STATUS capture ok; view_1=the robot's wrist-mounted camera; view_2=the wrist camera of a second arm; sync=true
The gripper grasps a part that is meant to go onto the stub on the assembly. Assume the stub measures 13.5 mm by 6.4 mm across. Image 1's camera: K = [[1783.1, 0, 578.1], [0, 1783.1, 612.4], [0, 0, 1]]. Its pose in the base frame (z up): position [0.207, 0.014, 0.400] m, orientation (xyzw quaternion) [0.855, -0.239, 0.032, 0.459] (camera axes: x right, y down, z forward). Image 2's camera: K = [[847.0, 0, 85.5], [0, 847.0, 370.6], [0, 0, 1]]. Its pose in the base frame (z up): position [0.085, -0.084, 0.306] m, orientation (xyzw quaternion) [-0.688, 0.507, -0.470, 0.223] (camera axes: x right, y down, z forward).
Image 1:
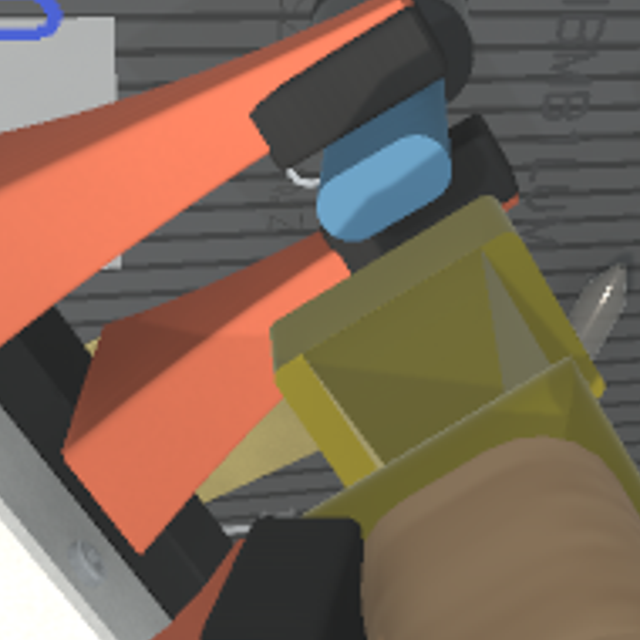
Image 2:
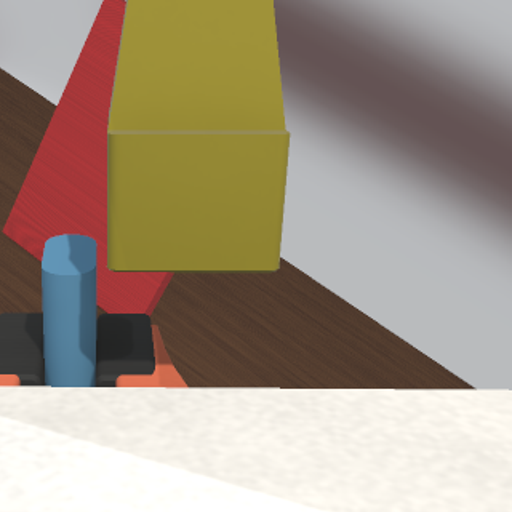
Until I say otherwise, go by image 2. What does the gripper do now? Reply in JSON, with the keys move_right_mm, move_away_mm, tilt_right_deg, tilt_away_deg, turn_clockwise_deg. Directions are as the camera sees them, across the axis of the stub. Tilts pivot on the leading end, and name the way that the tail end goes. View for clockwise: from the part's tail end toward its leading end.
{"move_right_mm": -13.6, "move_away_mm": 3.3, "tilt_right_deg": 0, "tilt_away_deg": -7, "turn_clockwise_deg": 0}
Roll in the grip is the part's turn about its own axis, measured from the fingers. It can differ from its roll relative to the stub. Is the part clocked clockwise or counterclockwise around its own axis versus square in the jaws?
Counterclockwise
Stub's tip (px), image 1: [384, 188]
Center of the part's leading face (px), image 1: [425, 336]
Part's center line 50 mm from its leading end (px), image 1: [502, 550]
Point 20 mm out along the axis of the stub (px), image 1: [382, 259]
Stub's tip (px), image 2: [69, 253]
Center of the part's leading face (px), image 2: [184, 243]
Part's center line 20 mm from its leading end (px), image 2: [191, 59]
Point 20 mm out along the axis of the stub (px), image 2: [66, 82]
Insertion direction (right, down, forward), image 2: [0.01, 0.87, 0.49]
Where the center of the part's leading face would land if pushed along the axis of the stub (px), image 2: [183, 265]
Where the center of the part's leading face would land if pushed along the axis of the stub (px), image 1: [425, 325]
